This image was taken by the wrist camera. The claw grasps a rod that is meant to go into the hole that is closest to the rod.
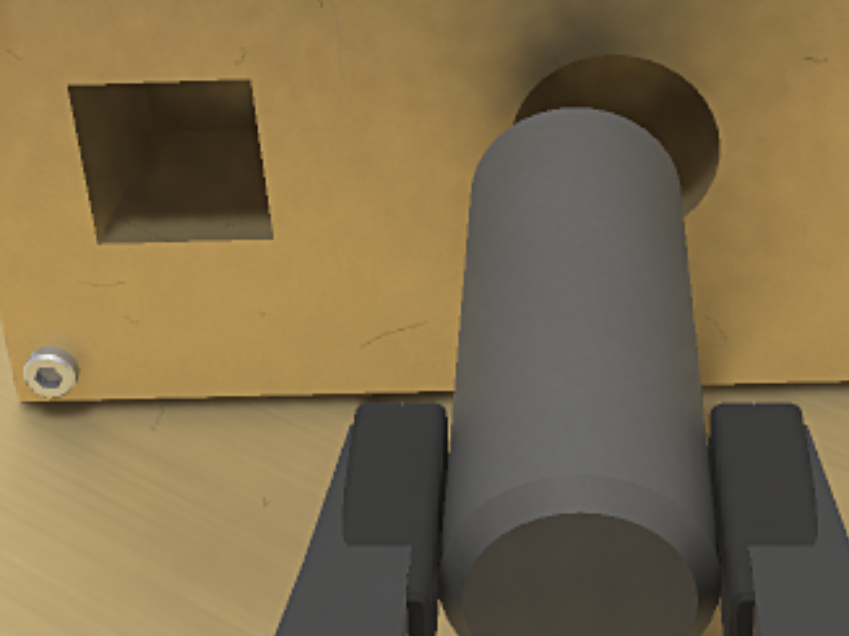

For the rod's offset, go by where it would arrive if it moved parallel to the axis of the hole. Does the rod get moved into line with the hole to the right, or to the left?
right
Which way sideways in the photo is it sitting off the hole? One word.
left
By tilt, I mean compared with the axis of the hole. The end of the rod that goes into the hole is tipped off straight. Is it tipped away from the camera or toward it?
toward
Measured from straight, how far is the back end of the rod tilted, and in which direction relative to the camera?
1.9°, away from the camera
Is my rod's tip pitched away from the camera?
No.
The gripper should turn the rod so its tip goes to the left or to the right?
So the tip goes to the right.
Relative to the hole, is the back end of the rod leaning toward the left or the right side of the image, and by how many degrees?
Toward the right side, 2.3 degrees
